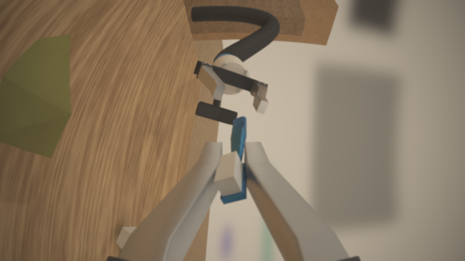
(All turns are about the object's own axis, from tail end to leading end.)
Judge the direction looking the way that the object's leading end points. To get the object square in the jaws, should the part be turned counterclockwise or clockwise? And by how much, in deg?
clockwise, 22 degrees
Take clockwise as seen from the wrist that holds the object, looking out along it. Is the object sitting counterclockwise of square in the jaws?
yes
